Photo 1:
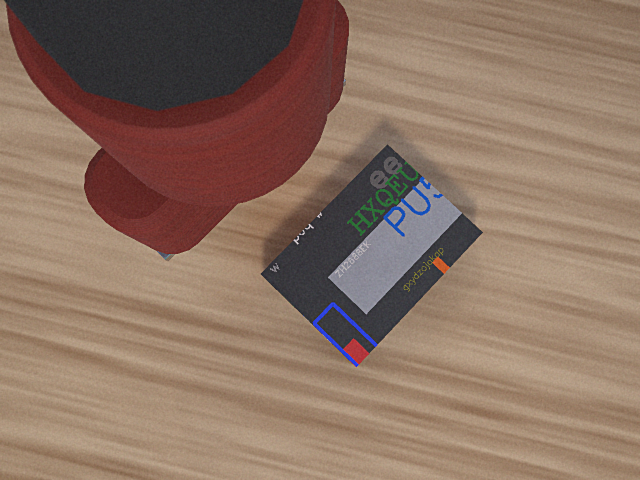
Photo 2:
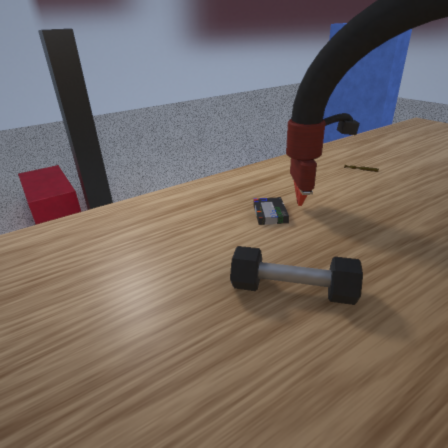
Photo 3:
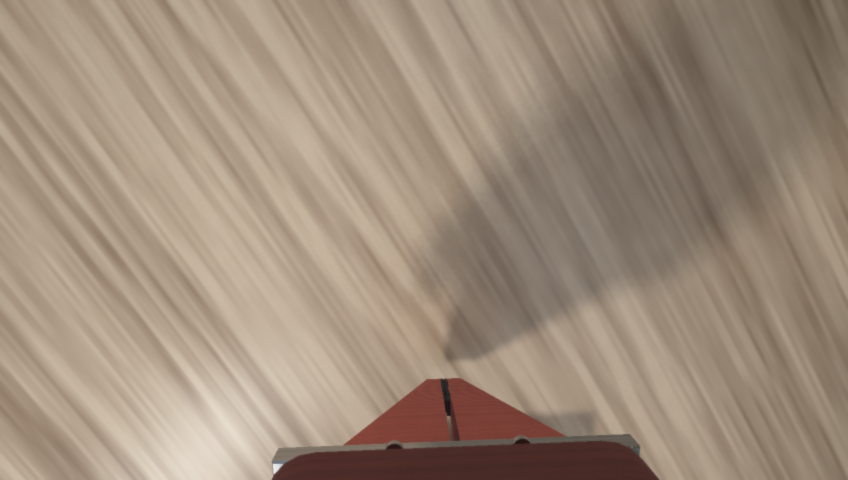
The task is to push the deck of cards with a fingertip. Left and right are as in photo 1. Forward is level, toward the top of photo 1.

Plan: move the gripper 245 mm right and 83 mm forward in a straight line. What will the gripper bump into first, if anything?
The deck of cards
